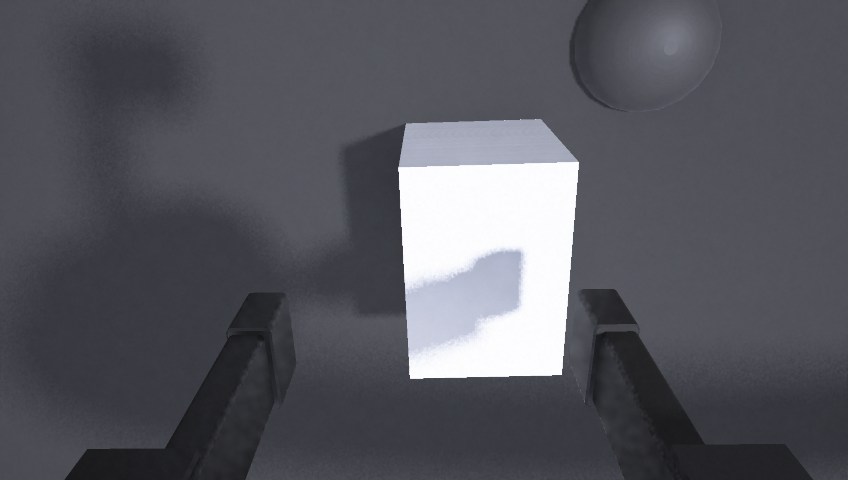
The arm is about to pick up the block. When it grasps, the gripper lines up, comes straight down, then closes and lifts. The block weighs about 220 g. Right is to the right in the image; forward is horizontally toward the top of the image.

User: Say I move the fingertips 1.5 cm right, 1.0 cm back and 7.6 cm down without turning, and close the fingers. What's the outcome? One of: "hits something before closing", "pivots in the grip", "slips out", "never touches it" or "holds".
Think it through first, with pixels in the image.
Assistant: Open fingertips: (377, 243) and (561, 241)
Their height above the table: 2.2 cm
Way in: clear.
The fingers overlap it by 3.8 cm from their tips.
Width at the pads: 5.2 cm
Once gripped, the pads press on it head-on.
Weight: about 220 g
Center of mass: (479, 241), 0.5 cm horizontally from the middle of where it's gripped
The pads can hold that.
Answer: holds
